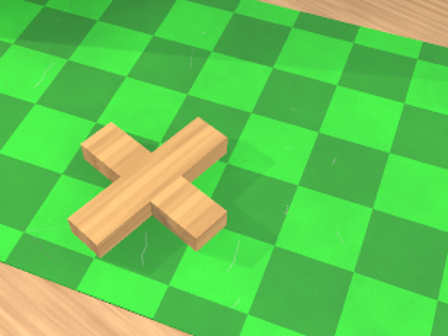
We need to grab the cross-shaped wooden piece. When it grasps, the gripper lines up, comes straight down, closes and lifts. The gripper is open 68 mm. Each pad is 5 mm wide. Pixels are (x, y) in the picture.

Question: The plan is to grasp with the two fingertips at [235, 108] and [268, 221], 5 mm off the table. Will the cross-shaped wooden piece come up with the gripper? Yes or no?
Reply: No
